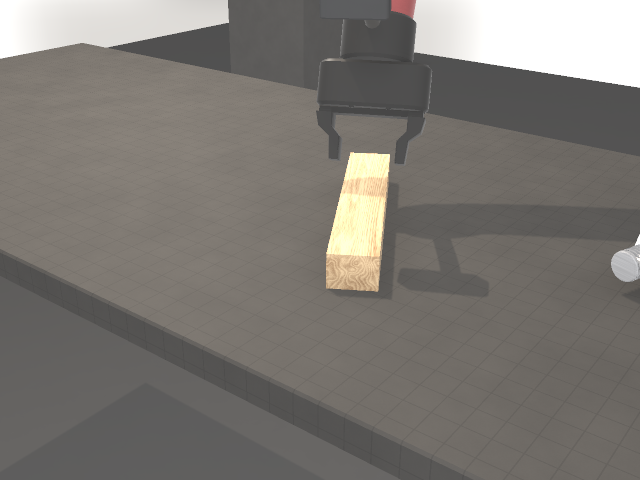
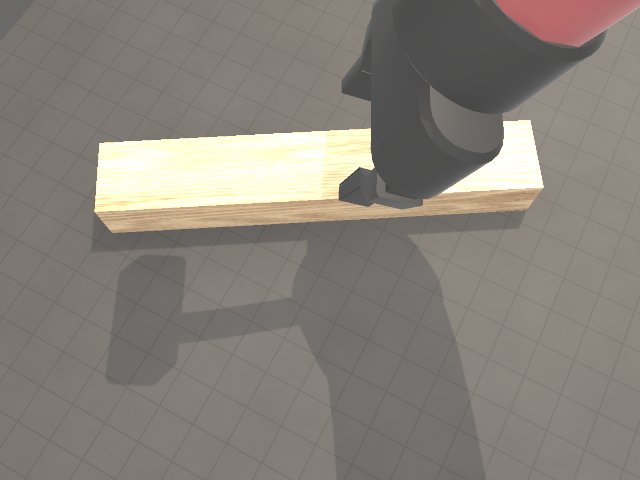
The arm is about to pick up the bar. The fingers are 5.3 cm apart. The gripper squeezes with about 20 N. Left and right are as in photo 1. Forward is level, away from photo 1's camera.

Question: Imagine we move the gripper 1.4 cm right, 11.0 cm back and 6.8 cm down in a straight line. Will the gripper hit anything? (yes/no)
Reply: yes
